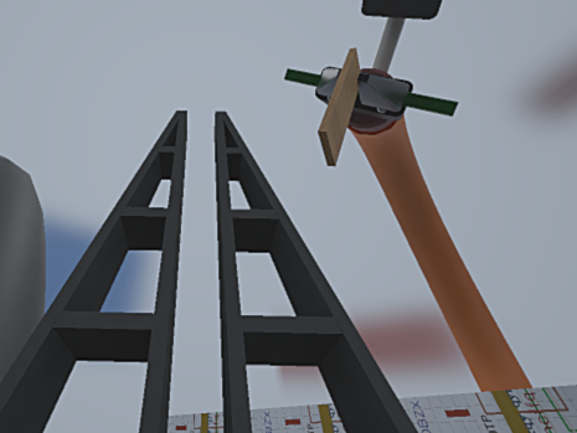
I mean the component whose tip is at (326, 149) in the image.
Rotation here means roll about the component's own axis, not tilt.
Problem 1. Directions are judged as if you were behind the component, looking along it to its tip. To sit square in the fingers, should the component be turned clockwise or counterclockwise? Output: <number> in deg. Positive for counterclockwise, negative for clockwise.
18.9
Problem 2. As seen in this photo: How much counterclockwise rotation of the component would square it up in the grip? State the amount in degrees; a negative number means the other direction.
-18.9
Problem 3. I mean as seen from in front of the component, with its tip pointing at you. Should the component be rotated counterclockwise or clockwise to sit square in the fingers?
clockwise
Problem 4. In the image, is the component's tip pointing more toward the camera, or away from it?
toward
